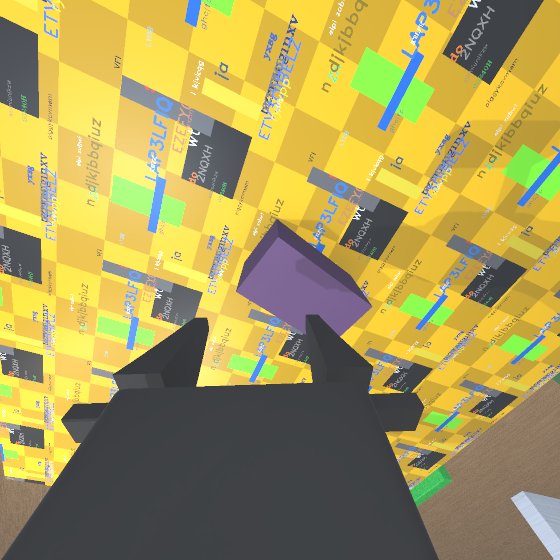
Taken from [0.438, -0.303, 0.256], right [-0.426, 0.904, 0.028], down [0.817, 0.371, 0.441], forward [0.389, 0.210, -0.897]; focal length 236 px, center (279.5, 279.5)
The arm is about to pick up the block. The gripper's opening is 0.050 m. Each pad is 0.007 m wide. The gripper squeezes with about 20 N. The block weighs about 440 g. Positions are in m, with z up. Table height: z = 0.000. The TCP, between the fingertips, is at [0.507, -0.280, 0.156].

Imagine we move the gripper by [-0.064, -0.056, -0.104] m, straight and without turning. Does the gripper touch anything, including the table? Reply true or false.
false
